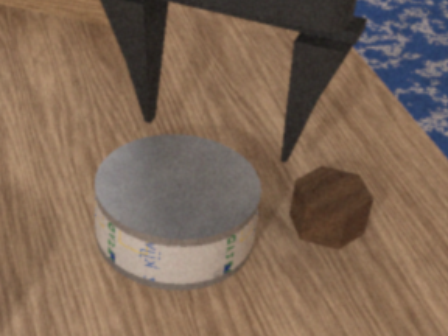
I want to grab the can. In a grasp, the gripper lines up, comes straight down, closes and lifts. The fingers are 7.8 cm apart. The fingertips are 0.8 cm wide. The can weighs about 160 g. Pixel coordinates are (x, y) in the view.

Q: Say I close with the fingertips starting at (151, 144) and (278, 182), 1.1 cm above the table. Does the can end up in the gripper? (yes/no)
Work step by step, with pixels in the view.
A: Way in: clear.
Between the pads: nothing. They close 0.7 cm to the side of it.
Answer: no
